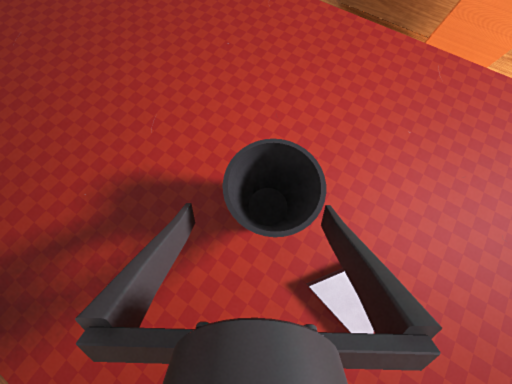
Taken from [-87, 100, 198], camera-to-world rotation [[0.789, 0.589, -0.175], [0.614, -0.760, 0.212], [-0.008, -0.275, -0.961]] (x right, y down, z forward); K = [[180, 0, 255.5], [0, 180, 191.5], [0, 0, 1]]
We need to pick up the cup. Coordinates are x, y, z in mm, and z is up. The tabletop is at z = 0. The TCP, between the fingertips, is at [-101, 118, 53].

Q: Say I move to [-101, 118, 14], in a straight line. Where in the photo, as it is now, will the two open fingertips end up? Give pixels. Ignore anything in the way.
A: [206, 219] and [309, 221]

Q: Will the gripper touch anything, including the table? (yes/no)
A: no

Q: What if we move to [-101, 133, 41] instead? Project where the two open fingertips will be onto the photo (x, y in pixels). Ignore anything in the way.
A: [209, 202] and [327, 204]

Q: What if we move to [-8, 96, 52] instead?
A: [268, 319] and [419, 323]

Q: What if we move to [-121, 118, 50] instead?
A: [177, 199] and [301, 201]
